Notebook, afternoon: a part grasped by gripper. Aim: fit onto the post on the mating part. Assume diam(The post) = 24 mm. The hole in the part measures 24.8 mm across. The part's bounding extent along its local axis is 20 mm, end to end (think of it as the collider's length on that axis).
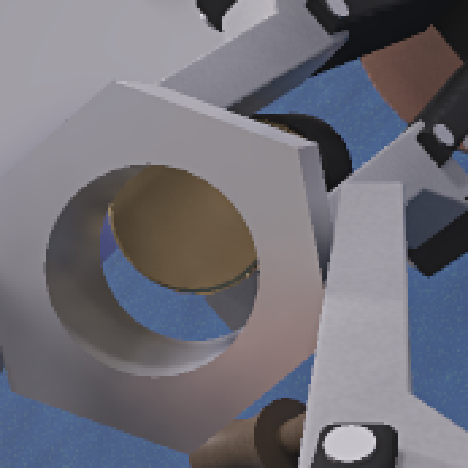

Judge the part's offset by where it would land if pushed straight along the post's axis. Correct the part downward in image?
No
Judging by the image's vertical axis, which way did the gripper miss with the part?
Down
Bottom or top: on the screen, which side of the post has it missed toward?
bottom
